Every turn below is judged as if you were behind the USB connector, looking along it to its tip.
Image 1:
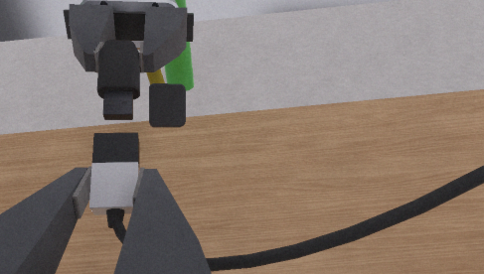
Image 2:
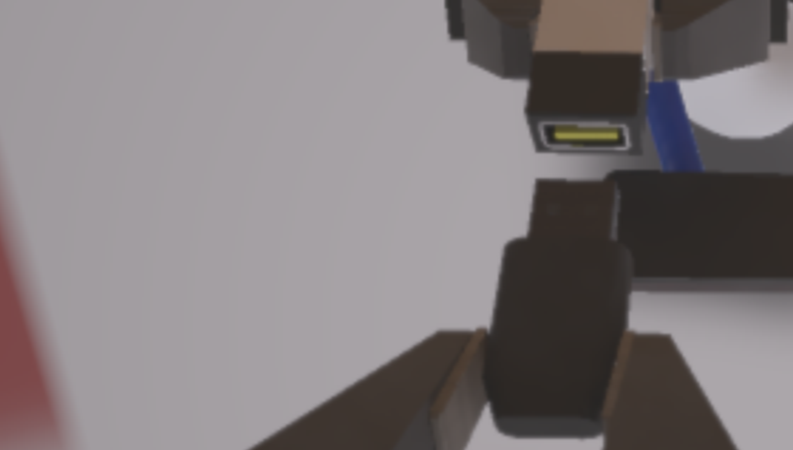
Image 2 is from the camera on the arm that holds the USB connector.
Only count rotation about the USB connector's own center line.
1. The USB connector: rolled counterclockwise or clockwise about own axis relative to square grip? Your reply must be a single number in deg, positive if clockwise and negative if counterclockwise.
0
